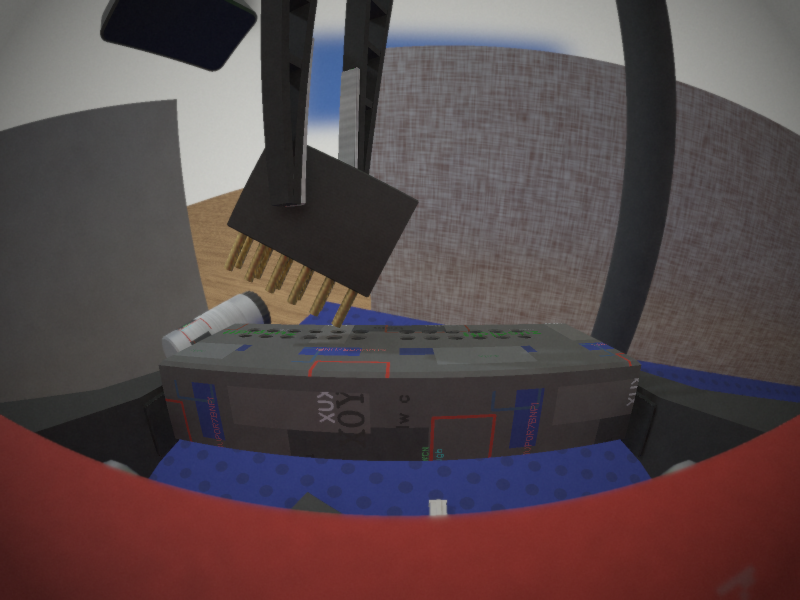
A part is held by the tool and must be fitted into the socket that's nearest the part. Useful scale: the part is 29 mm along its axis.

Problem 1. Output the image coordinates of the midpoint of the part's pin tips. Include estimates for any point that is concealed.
[283, 294]
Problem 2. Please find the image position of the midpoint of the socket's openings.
[302, 333]
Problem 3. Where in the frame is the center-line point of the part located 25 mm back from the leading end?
[337, 185]
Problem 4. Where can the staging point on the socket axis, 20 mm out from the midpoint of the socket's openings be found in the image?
[299, 241]
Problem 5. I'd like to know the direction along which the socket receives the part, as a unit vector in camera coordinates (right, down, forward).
[0.00, 0.99, 0.15]
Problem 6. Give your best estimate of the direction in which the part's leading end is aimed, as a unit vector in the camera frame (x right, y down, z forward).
[-0.47, 0.88, 0.11]
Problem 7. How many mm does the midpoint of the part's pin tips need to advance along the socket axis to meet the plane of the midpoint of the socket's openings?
9 mm
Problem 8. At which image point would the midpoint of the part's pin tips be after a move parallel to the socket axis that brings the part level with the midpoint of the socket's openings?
[285, 337]
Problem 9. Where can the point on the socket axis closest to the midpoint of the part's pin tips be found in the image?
[300, 292]
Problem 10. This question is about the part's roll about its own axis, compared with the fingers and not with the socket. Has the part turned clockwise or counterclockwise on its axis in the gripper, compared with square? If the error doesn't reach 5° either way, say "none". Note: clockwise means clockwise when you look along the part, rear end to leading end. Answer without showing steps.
Counterclockwise
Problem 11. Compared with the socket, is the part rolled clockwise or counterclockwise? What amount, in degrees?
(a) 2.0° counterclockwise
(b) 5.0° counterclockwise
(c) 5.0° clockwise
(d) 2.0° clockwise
b
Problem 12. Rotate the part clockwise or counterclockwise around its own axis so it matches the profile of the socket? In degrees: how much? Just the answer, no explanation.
Clockwise, 5.0°
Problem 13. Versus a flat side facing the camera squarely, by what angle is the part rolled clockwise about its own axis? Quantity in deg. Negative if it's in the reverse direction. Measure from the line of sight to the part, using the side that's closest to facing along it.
+9.3
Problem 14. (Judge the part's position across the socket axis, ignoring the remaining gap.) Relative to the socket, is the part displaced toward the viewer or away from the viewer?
Toward the viewer
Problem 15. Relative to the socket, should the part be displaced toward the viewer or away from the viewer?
Away from the viewer
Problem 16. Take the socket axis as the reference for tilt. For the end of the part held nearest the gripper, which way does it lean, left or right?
right
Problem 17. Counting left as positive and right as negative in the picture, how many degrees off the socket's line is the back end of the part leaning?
-26.8°
